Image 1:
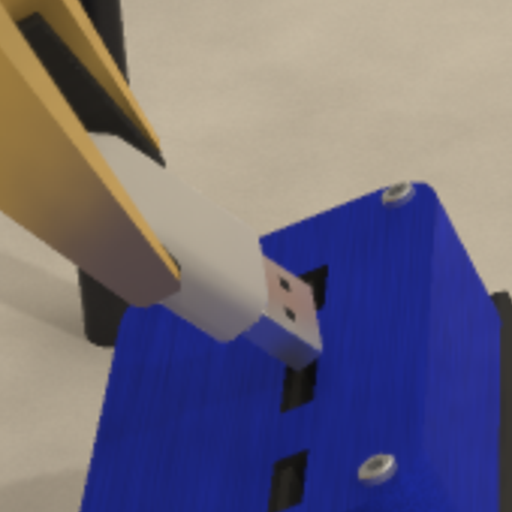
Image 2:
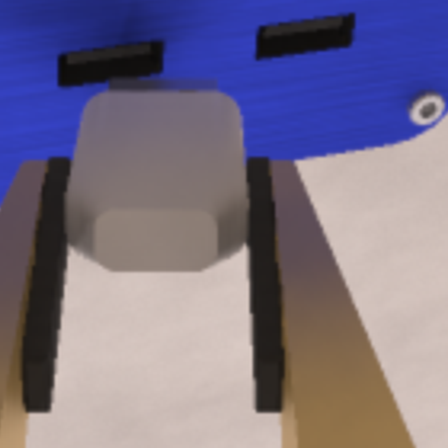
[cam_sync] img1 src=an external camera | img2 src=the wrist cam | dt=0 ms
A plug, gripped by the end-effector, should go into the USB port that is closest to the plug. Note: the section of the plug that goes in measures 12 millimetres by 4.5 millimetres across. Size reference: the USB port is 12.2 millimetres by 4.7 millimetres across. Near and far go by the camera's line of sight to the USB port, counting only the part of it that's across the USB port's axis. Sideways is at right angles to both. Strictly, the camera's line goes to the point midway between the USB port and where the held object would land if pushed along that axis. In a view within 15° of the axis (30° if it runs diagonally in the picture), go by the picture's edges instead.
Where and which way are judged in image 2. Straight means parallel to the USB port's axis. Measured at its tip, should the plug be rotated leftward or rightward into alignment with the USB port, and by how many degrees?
Leftward, 9°
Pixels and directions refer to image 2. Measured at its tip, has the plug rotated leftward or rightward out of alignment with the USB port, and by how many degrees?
Rightward, 9°
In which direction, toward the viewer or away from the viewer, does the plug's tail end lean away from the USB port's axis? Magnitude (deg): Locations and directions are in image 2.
24 degrees toward
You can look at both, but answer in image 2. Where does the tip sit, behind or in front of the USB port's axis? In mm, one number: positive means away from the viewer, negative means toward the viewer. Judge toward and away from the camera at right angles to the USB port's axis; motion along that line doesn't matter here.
4
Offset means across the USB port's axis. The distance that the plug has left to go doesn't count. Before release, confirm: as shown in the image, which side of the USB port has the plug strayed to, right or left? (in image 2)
Right
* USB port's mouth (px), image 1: (299, 382)
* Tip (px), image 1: (305, 329)
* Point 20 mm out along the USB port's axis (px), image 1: (228, 254)
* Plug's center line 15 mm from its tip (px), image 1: (222, 275)
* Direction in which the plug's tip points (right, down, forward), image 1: [0.61, 0.49, 0.62]
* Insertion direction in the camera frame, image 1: [0.39, 0.82, 0.42]
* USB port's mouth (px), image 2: (111, 63)
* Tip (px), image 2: (163, 96)
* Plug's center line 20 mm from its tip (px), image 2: (160, 155)
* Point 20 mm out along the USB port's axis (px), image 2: (166, 168)
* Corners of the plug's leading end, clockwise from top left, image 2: (109, 77), (217, 77), (217, 116), (109, 116)
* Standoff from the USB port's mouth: 4 mm
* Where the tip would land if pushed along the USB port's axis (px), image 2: (152, 76)
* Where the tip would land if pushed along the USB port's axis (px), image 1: (319, 355)
